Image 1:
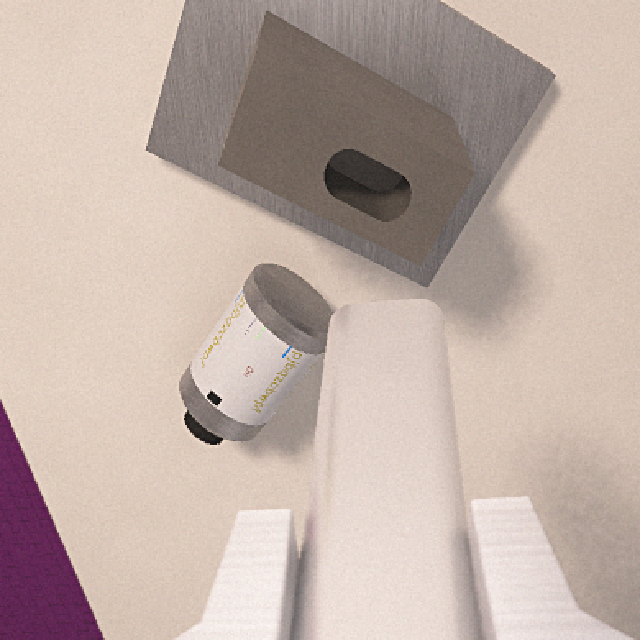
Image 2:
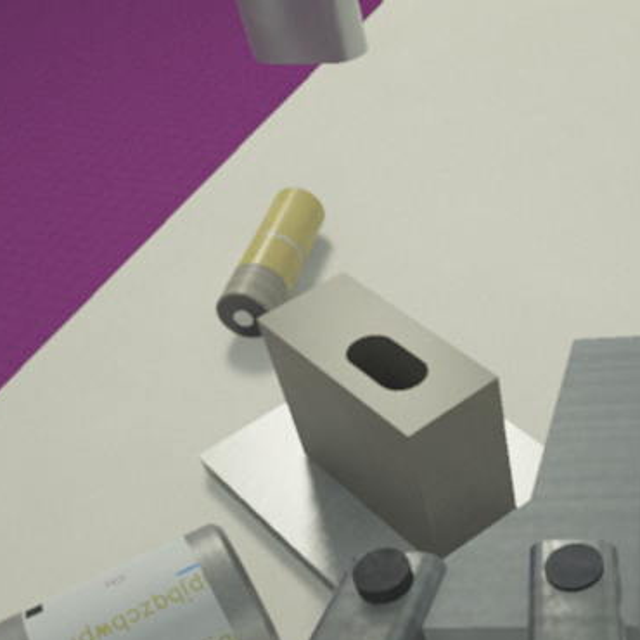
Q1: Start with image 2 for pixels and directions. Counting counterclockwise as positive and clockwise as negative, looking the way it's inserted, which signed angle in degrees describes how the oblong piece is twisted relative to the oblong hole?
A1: 31°
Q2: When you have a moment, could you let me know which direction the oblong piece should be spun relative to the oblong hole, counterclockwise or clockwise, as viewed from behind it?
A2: Clockwise
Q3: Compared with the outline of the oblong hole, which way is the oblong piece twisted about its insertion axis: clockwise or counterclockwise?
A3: It's twisted counterclockwise.
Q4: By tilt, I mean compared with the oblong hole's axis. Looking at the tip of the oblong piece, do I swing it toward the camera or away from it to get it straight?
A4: Away
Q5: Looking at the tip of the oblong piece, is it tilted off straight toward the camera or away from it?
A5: Toward
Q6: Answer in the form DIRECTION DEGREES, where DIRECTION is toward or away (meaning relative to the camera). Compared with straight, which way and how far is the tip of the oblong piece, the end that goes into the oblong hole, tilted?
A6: toward 4
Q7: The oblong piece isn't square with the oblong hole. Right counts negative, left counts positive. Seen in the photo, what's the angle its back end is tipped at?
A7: 2°
